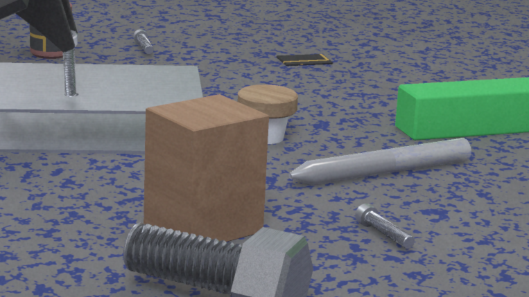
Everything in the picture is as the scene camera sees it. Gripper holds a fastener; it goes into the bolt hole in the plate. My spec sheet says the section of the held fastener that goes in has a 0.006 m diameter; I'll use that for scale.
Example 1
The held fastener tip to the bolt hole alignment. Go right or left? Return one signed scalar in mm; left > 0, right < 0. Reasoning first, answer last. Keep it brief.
Leading end at (70, 94), bolt hole at (71, 94)
Gap along the axis ≈ 2.3 mm
Pushed straight in, it lands at (70, 98)
Its miss has a component of 0.8 px left
Scale that way ≈ 1.97 px/mm
Offset = 0.8 / 1.97 = 0.4 mm
So: -0.4
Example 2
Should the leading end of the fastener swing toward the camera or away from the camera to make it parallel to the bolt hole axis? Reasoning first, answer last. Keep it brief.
If it were straight, the fastener would be seen about 73° from end-on
It's seen about 57° from end-on
Its rear end leans 73 - 57 = 16° toward the camera, so its leading end points away from the camera
So: toward
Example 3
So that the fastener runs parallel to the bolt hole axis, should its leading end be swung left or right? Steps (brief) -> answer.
Leading end at (70, 94)
20 mm back along its center line: (69, 60)
If it were straight, that would be at (70, 56)
The difference has a component of 1.5 px left
At about 2.01 px/mm, that's 1.5 / 2.01 = 0.7 mm
Its rear end leans asin(0.7 / 20) = 2° that way, so its leading end points right
So: left
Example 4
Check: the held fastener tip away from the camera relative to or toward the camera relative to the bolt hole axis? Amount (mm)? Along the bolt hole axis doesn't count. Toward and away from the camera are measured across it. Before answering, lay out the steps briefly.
Leading end at (70, 94), bolt hole at (71, 94)
Gap along the axis ≈ 2.3 mm
Pushed straight in, it lands at (70, 98)
Its miss has a component of 4.0 px toward the camera
Scale that way ≈ 0.58 px/mm
Offset = 4.0 / 0.58 = 6.9 mm
So: toward, 6.9 mm
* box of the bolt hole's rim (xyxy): [64, 92, 78, 96]
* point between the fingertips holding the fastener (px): (70, 43)
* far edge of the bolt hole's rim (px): (71, 92)
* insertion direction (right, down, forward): [-0.04, 0.94, 0.33]
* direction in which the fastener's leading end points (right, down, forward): [-0.03, 0.81, 0.58]
